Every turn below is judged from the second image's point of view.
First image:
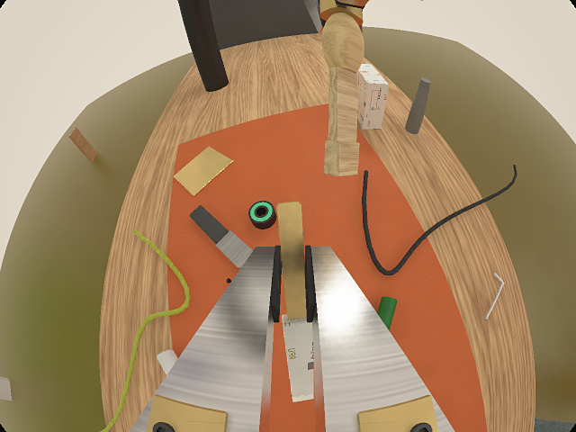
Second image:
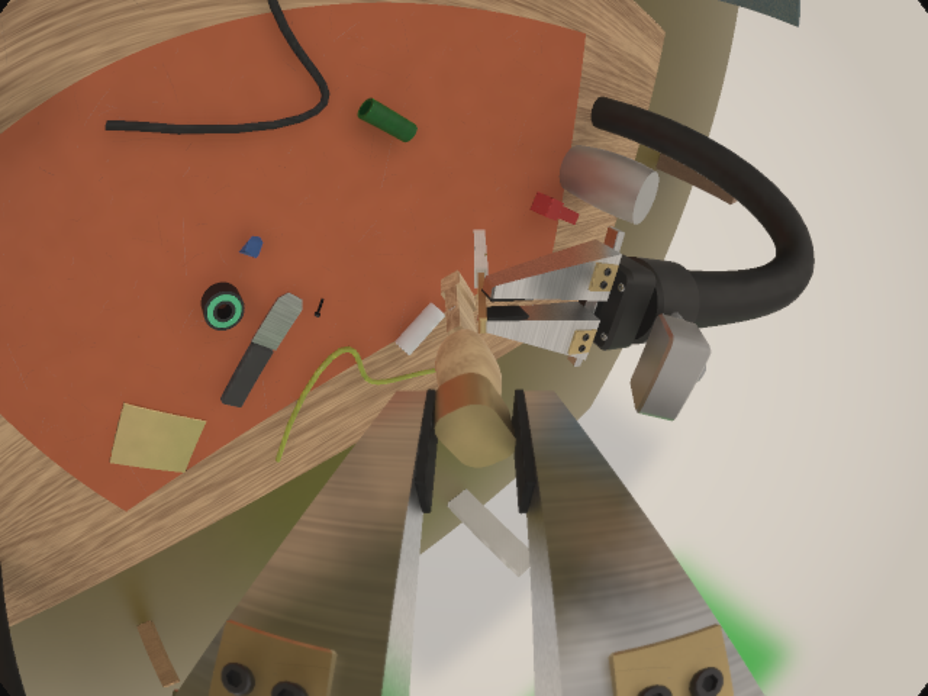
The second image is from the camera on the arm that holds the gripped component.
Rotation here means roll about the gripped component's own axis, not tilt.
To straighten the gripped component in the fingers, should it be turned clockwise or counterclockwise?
Clockwise
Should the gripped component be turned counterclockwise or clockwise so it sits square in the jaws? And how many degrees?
Clockwise, 29 deg
